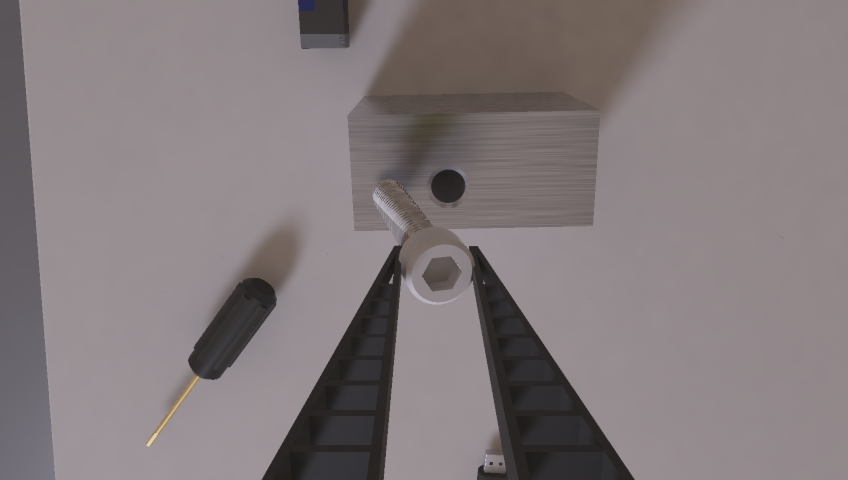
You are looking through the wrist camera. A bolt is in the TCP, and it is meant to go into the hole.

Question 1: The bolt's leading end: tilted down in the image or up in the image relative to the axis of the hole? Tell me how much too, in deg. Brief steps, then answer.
Leading end at (388, 194)
50 mm back along its center line: (420, 242)
If it were straight, that would be at (378, 237)
The difference has a component of 6.1 px down in the image
At about 3.27 px/mm, that's 6.1 / 3.27 = 1.9 mm
Its tail end leans asin(1.9 / 50) = 2° that way, so its leading end points up in the image
So: up, 2°
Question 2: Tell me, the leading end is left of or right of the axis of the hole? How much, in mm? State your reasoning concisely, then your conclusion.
Leading end at (388, 194), hole at (448, 187)
Gap along the axis ≈ 7.2 mm
Pushed straight in, it lands at (389, 189)
Its miss has a component of 59.1 px left
Scale that way ≈ 2.69 px/mm
Offset = 59.1 / 2.69 = 22.0 mm
So: left, 22.0 mm
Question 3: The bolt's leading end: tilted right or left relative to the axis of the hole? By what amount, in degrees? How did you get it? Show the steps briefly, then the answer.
Leading end at (388, 194)
50 mm back along its center line: (420, 242)
If it were straight, that would be at (378, 237)
The difference has a component of 41.4 px right
At about 3.45 px/mm, that's 41.4 / 3.45 = 12.0 mm
Its tail end leans asin(12.0 / 50) = 14° that way, so its leading end points left
So: left, 14°
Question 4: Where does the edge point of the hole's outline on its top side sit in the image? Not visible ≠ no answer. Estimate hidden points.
(448, 170)
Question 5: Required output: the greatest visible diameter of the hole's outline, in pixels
35 px
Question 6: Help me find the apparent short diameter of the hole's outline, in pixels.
33 px
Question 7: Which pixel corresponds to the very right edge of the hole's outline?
(465, 187)
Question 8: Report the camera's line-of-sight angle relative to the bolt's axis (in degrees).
20°
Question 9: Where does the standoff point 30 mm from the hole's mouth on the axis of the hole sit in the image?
(451, 209)
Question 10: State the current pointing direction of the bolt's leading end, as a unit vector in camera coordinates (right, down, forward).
[-0.25, -0.35, 0.90]
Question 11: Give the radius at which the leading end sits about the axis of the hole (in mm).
22.0 mm
